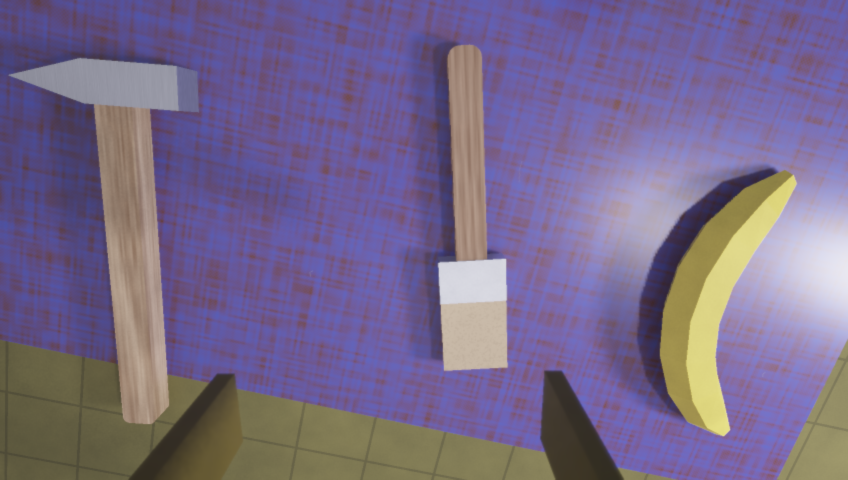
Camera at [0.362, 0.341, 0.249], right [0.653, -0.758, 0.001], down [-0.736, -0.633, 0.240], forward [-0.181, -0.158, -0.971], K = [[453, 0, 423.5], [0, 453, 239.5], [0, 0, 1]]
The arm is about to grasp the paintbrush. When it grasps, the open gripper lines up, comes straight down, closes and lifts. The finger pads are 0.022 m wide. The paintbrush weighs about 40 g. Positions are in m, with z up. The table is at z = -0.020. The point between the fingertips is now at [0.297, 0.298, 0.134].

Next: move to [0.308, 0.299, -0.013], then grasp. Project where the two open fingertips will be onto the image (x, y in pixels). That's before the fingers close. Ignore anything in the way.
[345, 245] and [489, 243]

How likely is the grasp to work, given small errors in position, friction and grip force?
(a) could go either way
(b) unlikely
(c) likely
b

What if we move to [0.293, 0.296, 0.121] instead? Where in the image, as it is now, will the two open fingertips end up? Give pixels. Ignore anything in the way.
[255, 393] and [526, 391]

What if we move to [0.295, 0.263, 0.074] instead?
[358, 373] and [559, 371]

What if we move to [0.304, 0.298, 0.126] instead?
[263, 373] and [549, 370]
